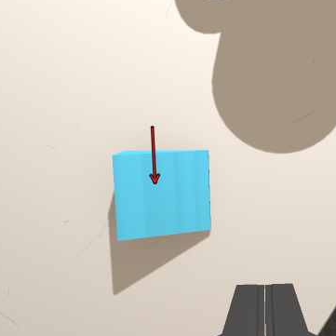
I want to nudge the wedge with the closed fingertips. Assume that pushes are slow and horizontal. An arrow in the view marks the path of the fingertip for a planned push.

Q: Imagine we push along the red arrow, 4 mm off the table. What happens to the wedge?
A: It slides along with almost no turn.

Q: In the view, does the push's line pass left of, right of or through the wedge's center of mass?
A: Through it

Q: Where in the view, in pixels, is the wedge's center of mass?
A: (154, 193)

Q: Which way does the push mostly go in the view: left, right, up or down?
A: down

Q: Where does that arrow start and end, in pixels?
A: From (152, 127) to (155, 182)
